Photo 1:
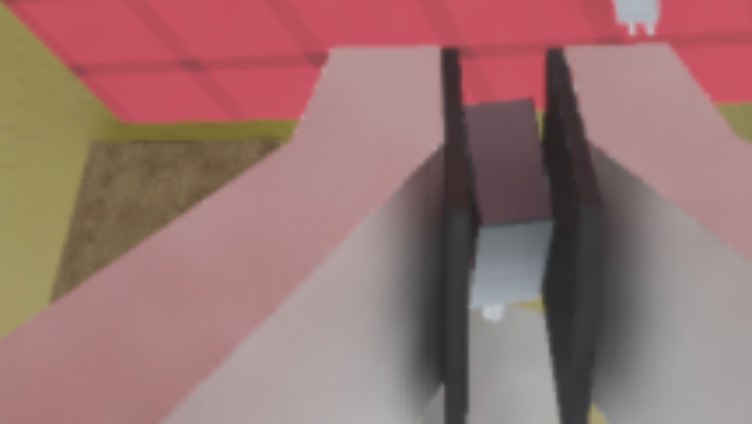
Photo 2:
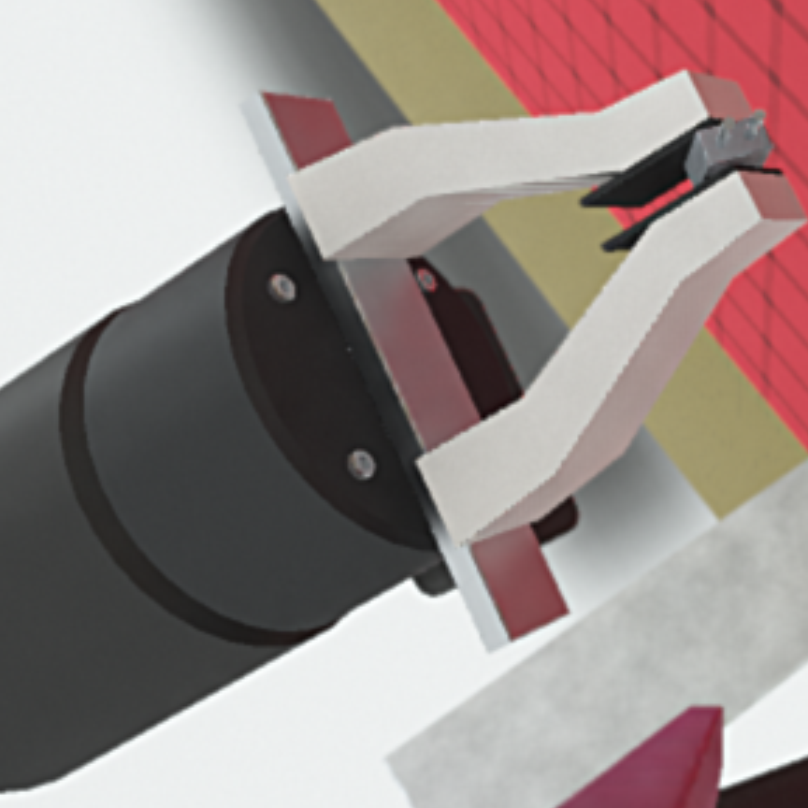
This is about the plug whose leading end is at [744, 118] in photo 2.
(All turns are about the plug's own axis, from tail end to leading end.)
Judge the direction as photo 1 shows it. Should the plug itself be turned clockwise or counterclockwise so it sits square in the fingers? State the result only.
clockwise
